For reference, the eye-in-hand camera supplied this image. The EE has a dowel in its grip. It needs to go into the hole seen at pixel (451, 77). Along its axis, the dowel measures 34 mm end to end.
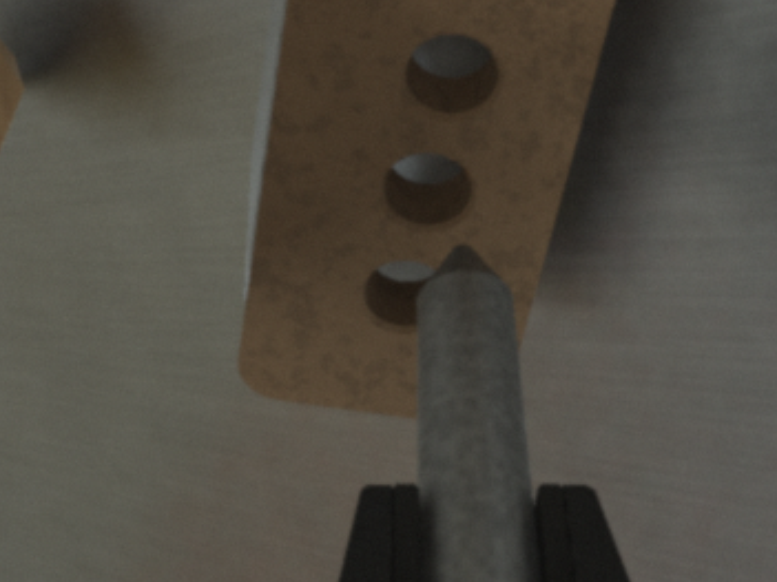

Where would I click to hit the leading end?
(462, 251)
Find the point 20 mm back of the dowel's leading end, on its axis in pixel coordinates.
(472, 445)
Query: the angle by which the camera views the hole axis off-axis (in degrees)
34
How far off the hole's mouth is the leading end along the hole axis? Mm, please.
7 mm
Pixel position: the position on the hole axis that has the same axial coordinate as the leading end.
(452, 117)
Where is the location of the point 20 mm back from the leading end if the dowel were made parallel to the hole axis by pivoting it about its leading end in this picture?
(466, 420)
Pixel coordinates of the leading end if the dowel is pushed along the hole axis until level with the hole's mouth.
(461, 205)
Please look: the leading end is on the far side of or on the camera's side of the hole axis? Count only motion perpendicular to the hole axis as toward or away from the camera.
far side
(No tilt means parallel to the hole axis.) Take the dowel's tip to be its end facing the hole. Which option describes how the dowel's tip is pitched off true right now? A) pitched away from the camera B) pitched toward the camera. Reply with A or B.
B
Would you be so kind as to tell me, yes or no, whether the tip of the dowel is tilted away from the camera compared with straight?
No
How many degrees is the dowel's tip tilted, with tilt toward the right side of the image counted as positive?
-2°
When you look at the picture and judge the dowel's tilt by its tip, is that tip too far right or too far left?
The tip is too far left.
